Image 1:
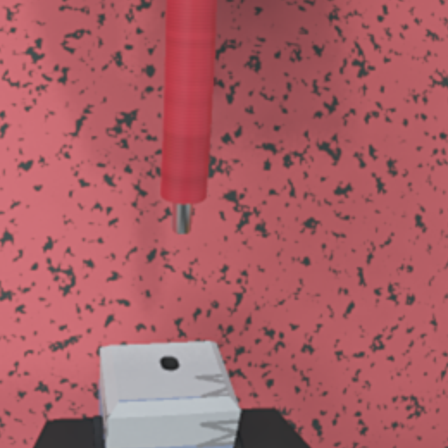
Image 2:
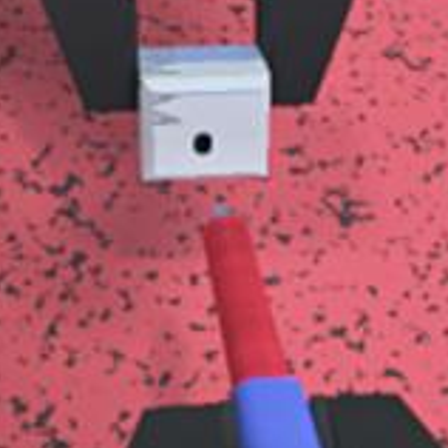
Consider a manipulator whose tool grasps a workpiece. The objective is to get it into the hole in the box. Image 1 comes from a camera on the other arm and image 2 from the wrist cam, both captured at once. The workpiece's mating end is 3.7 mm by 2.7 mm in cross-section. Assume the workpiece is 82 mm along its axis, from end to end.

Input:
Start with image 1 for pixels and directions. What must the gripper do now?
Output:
It's lined up and straight, so guide it straight in.

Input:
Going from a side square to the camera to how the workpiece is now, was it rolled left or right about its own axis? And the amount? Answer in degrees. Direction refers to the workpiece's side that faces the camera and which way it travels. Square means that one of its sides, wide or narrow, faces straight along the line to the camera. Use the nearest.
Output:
Can't tell exactly from this view: probably between 3 degrees right and 33 degrees right. I'd look again from closer, or from another side.

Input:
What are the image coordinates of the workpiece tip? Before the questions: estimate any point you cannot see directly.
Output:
[181, 229]

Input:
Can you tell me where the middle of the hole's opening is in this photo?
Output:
[169, 363]

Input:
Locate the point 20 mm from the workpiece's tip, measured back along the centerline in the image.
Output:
[188, 94]

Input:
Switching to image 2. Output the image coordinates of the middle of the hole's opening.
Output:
[203, 143]

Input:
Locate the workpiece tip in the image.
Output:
[221, 216]

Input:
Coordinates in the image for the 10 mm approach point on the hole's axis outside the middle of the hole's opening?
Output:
[210, 171]

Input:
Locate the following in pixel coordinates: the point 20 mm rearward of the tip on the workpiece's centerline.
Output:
[239, 294]

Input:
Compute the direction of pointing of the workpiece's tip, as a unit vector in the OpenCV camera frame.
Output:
[0.04, -0.35, 0.94]

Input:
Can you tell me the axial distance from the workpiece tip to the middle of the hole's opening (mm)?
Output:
24

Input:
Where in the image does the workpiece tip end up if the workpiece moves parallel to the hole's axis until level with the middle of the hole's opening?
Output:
[203, 143]

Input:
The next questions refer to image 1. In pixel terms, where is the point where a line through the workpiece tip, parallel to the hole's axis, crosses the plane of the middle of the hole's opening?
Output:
[169, 363]
